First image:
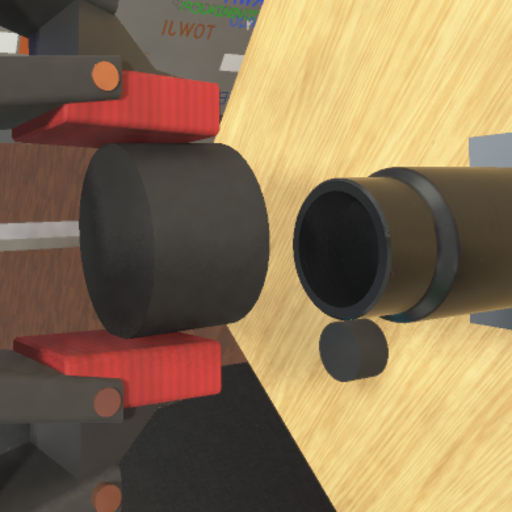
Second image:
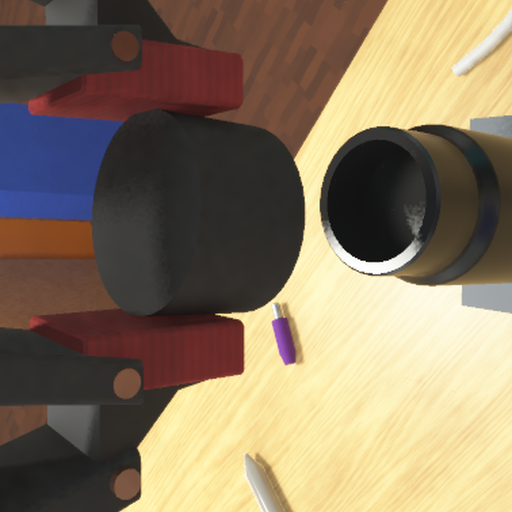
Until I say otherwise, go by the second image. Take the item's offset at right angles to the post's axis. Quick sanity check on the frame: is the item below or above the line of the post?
Below
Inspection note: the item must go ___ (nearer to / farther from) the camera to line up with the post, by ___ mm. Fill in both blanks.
Nearer to, 4 mm
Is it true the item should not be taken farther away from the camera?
Yes
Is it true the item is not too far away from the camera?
No
